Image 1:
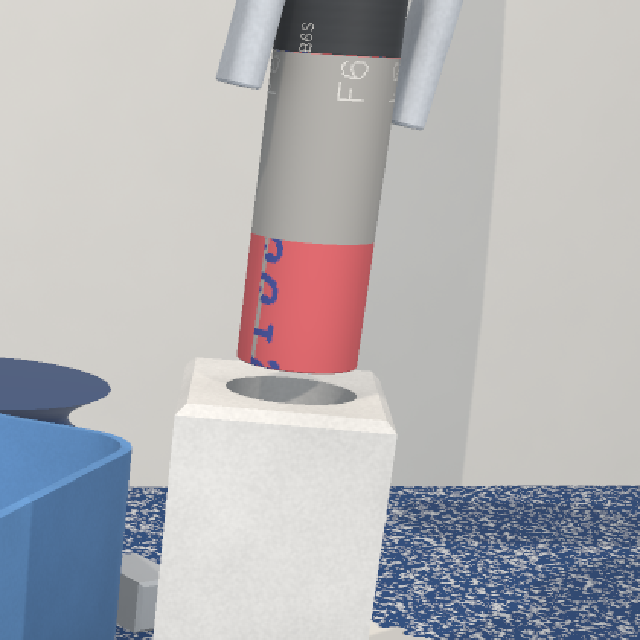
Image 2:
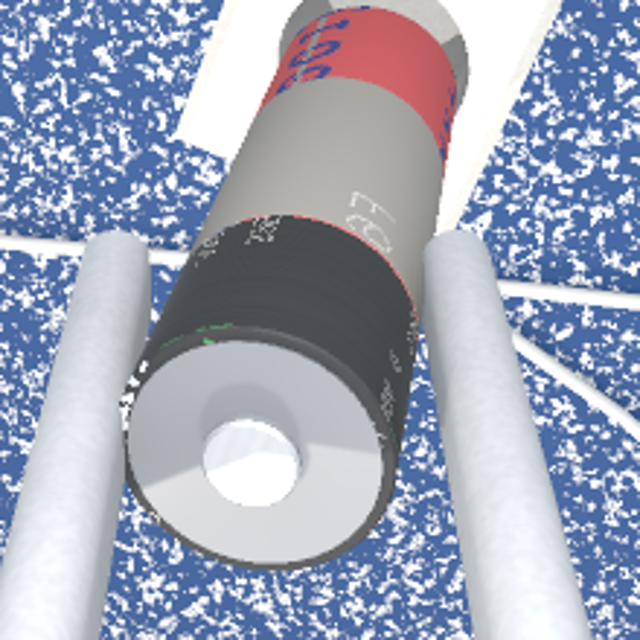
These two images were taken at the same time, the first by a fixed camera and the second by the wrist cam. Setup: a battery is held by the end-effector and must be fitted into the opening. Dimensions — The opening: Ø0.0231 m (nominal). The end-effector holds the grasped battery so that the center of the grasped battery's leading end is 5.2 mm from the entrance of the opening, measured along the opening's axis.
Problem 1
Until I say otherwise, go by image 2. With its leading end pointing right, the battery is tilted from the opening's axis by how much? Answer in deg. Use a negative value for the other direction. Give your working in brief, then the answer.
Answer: Leading end at (366, 90)
50 mm back along its center line: (297, 312)
If it were straight, that would be at (291, 311)
The difference has a component of 6.2 px right
At about 11.77 px/mm, that's 6.2 / 11.77 = 0.5 mm
Its rear end leans asin(0.5 / 50) = 1° that way, so its leading end points left
So: -1
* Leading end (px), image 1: (296, 362)
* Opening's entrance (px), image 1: (290, 390)
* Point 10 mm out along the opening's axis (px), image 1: (297, 334)
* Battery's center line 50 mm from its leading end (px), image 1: (334, 68)
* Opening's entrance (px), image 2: (372, 66)
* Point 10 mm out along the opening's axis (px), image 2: (361, 98)
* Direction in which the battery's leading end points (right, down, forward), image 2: [0.18, -0.32, 0.93]
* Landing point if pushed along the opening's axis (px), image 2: (372, 73)
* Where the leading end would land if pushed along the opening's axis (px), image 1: (292, 391)
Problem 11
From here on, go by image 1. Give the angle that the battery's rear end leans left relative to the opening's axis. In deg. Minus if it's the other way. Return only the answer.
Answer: -1
